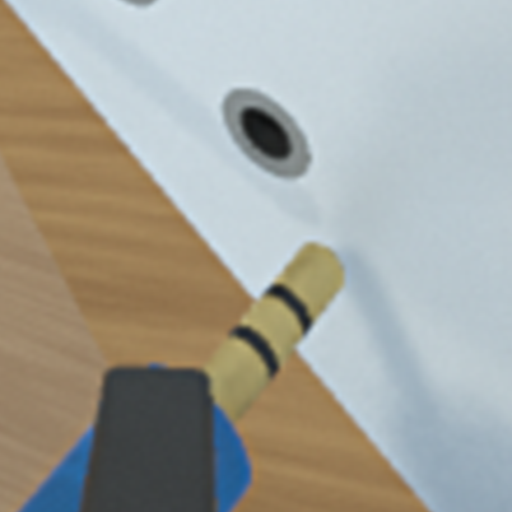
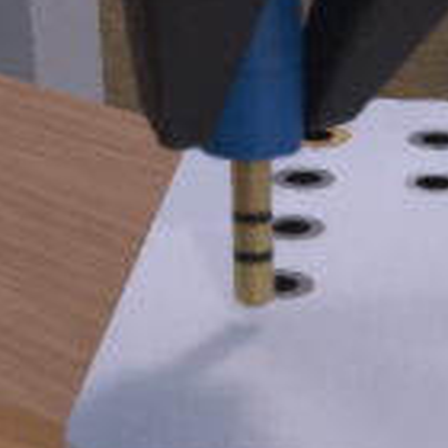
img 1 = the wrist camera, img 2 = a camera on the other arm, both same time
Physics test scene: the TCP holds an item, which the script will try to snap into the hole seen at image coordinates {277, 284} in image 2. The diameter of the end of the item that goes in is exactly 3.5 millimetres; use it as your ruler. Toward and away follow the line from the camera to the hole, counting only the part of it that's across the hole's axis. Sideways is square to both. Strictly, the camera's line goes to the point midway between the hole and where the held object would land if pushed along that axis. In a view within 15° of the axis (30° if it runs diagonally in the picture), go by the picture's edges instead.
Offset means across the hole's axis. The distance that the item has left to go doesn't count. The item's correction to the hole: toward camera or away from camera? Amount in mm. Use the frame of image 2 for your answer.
Away from camera, 7.9 mm.
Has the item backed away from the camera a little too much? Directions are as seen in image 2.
No
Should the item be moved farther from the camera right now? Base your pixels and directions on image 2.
Yes
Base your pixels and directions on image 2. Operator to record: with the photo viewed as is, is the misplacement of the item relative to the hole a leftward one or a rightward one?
Leftward
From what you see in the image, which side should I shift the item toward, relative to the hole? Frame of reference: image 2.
The right
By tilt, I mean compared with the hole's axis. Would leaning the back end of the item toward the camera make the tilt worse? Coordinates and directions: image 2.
No
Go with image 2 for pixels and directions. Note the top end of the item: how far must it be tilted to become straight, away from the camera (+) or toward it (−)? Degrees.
-3.1°
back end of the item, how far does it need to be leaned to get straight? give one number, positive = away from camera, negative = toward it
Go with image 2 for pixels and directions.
-3.1°
